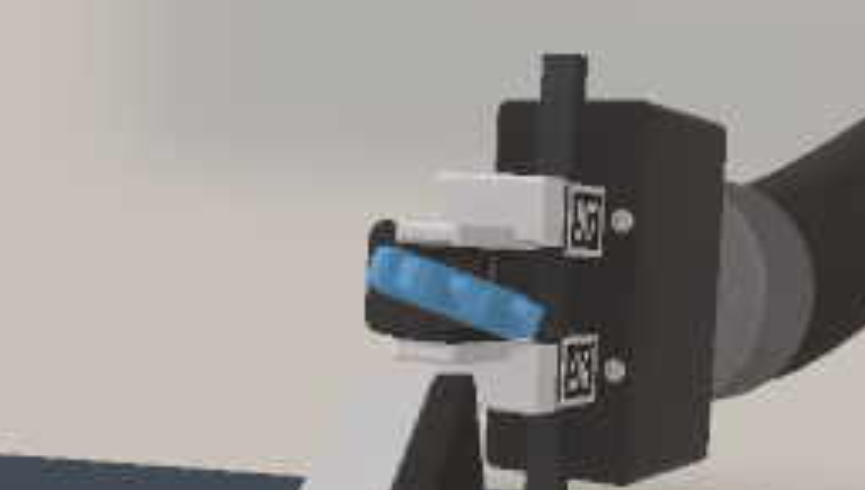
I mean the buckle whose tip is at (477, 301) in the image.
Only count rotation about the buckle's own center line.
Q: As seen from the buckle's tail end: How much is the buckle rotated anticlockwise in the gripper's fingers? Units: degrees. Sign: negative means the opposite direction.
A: 18
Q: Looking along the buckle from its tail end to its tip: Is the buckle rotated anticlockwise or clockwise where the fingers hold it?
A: anticlockwise
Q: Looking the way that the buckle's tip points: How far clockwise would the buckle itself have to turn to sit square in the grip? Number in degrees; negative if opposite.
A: 18
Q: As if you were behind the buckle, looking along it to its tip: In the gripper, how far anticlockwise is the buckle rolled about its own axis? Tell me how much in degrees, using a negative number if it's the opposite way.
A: 18
